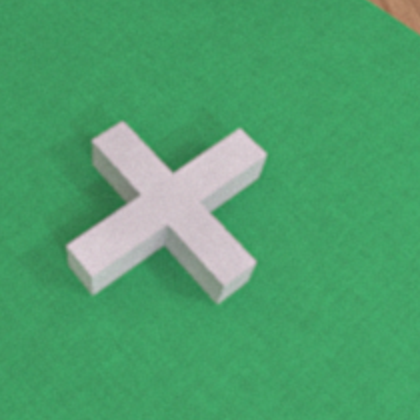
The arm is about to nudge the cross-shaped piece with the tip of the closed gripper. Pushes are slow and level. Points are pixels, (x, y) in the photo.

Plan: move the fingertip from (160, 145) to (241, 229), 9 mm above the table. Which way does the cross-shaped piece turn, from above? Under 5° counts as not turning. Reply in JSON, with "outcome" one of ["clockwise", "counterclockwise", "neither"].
{"outcome": "clockwise"}
